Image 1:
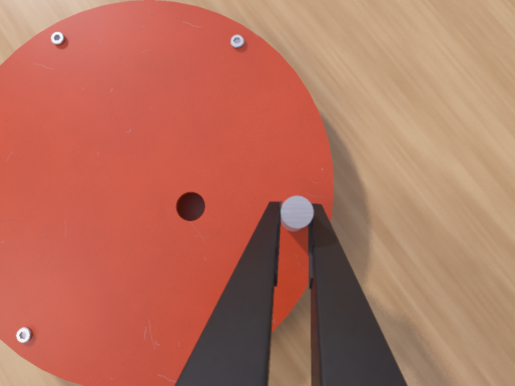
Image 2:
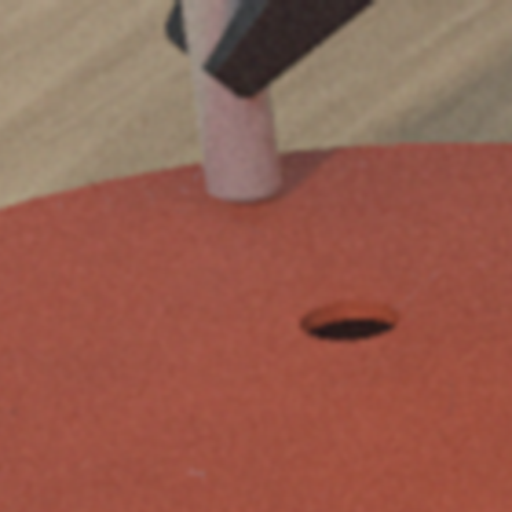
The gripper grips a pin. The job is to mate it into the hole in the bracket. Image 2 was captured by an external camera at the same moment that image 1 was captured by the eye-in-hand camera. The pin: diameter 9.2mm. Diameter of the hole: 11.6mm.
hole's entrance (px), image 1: (190, 206)
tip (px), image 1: (293, 219)
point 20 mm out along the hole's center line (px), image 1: (177, 201)
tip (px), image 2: (244, 185)
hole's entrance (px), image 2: (350, 320)
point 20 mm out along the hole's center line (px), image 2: (331, 159)
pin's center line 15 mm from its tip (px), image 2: (229, 70)
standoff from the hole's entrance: 2 mm
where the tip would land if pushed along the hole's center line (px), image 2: (246, 199)
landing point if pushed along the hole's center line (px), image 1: (293, 219)

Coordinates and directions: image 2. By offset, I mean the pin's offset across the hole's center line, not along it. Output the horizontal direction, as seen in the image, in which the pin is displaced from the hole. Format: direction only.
left

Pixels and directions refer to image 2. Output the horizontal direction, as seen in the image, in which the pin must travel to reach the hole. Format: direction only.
right

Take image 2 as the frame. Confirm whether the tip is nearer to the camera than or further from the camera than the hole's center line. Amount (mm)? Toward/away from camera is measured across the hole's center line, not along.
further, 39 mm

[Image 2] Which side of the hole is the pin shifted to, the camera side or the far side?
The far side, 39 mm.
